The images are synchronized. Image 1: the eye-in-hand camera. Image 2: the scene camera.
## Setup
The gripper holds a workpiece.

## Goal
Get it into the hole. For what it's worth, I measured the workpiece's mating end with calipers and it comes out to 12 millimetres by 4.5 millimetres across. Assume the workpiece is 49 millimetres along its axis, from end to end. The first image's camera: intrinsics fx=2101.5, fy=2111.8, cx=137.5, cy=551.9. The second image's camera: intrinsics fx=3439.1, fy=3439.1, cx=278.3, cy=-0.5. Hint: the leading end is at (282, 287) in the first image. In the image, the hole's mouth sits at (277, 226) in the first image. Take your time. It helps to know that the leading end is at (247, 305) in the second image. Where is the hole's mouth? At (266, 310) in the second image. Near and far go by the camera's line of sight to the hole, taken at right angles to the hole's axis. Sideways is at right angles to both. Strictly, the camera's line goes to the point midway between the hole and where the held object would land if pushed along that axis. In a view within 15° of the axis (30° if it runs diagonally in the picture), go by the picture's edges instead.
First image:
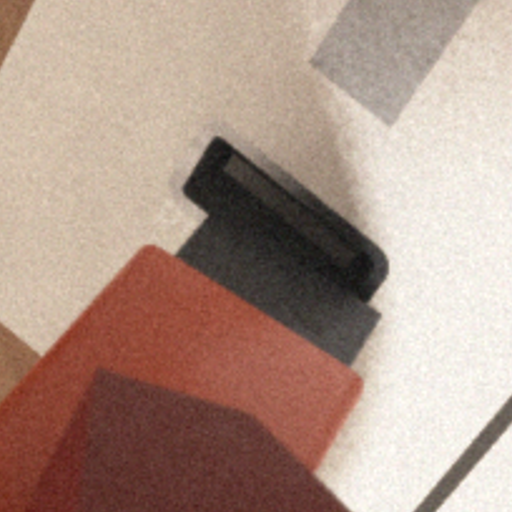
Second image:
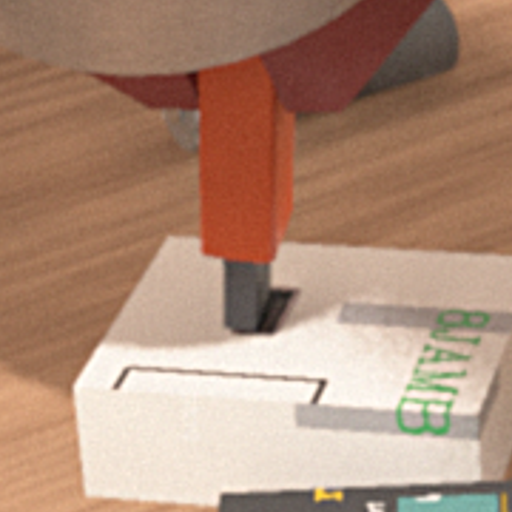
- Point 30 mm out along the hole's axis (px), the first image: (20, 456)
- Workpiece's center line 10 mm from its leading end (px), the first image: (231, 358)
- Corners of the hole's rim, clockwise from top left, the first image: (216, 132), (377, 263), (336, 319), (179, 191)
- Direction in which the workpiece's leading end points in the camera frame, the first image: [0.35, -0.50, 0.79]
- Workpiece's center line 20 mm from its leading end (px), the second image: (247, 182)
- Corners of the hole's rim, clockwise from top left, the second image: (260, 288), (295, 290), (272, 333), (236, 331)
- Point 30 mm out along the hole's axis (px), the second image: (250, 110)
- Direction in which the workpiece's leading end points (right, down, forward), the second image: [0.00, 0.86, 0.50]
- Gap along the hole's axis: 2.0 mm
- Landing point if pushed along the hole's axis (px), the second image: (249, 319)
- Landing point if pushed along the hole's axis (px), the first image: (297, 273)
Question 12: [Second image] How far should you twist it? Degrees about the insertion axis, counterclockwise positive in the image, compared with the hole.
-3.7
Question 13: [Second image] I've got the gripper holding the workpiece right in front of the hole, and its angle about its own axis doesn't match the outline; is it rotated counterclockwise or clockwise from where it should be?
It's rotated 3.7° counterclockwise from where it should be.
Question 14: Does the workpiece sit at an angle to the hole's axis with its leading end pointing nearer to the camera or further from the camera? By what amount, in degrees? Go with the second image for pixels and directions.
7.7 degrees further
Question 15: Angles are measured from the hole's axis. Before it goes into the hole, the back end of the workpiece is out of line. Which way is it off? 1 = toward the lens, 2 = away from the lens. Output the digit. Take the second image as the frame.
1
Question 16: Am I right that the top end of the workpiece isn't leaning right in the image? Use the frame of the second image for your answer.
No
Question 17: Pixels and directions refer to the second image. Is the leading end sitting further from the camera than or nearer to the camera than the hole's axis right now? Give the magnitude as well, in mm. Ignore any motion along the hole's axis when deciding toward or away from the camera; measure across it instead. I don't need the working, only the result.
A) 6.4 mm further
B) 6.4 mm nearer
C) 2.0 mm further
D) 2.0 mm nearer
D
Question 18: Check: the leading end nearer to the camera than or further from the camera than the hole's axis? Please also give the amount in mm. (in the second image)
2.0 mm nearer
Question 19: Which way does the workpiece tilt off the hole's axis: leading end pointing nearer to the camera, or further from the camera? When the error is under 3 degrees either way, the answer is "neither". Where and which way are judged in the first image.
Further
